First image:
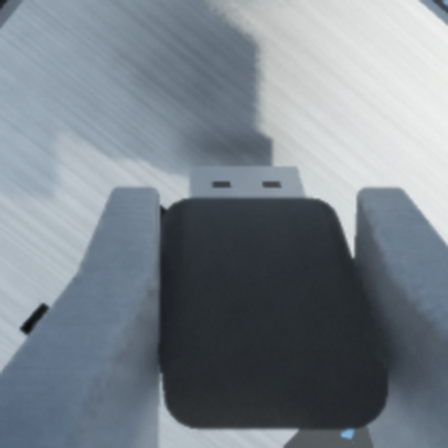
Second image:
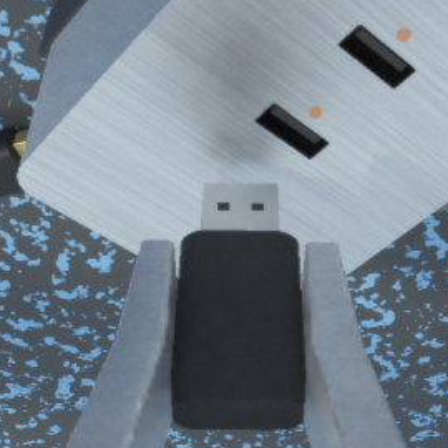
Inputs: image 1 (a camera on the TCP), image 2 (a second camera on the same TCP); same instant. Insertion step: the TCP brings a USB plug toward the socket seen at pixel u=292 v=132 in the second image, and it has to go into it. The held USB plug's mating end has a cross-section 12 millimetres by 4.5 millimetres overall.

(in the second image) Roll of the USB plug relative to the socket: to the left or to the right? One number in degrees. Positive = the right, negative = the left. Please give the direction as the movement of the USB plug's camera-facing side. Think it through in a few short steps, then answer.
Across its tip, its midline runs from [203, 192] to [277, 193]
Matched to the socket, that would run from [211, 174] to [268, 210]
So it's rolled about 40° to the left
Answer: -40
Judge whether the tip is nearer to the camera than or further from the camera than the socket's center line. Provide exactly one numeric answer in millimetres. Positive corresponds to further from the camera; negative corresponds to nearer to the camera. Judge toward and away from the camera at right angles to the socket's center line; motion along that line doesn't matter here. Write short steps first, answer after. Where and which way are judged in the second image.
The second image: tip at [240, 192], socket at [292, 132]
The first image: tip at [243, 185], socket at [169, 235]
Let g be the gap along the axis, d the offset away from the second image's camera, and s the offset to the right in the second image
s ≈ -8.5 mm
In the second image it looks 9.2 mm out along the axis: 0.62 g + 0.78 d + 0.04 s = 9.2
In the first image it looks -5.6 mm out along the axis: 0.4 g - 0.91 d + 0.04 s = -5.6
Solving: g = 5.2 mm, d = 8.1 mm
Answer: 8.1
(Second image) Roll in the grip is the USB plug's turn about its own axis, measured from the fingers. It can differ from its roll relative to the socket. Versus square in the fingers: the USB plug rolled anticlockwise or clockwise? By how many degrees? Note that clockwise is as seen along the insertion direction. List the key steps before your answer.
Across its tip, its midline runs from [203, 192] to [277, 193]
Square in the fingers, that would run from [203, 192] to [277, 193]
So it's rolled about 0°
Answer: 0°
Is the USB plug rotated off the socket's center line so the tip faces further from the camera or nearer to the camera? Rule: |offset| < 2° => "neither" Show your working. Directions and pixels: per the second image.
Tip at [240, 192]
30 mm back along its center line: [238, 338]
If it were straight, that would be at [238, 338]
The difference has a component of 0.0 px nearer to the camera
At about 4.54 px/mm, that's 0.0 / 4.54 = 0.0 mm
Its rear end leans asin(0.0 / 30) = 0° that way
Answer: neither
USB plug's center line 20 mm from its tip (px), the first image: [255, 262]
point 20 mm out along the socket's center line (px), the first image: [169, 316]
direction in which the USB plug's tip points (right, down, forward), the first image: [0.00, -0.29, 0.96]
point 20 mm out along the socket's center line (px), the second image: [296, 219]
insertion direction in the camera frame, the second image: [-0.01, -0.72, 0.69]
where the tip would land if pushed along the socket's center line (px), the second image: [240, 171]
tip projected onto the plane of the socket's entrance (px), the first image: [240, 168]
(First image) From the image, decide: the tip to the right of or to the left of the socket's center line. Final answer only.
right
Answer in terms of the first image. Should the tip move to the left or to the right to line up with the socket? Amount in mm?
8.7 mm left
